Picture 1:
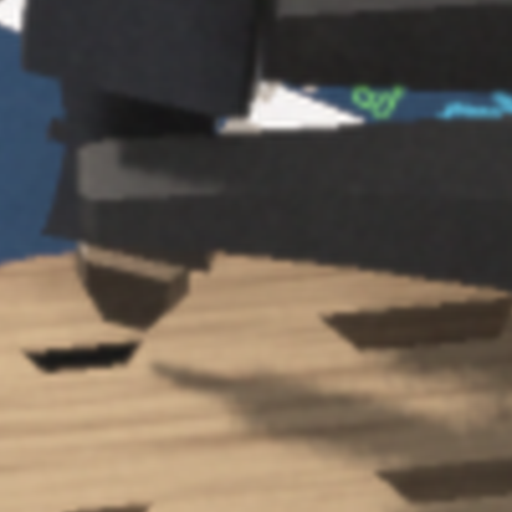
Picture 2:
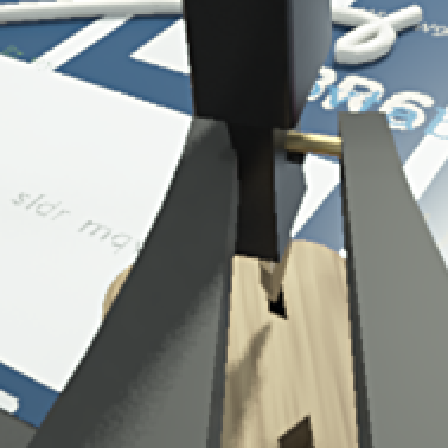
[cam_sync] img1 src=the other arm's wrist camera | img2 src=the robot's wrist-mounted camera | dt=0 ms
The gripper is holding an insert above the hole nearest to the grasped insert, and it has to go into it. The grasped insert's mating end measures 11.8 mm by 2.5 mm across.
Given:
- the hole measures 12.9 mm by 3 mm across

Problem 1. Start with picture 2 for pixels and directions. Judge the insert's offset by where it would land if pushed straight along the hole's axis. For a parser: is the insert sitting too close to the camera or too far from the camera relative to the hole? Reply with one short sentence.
It is too close to the camera.
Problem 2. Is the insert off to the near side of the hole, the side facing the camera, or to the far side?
near
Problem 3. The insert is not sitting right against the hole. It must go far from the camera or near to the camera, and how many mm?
Far from the camera, by 4.2 mm.
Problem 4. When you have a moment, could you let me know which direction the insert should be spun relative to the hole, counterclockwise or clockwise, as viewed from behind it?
Counterclockwise
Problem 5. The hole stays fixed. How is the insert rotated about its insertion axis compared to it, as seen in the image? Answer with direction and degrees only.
clockwise 22 degrees
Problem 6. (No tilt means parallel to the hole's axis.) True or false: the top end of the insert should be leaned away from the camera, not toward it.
True
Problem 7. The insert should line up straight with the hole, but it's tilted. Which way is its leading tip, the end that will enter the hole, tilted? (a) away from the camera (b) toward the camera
a
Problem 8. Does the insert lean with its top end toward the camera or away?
toward
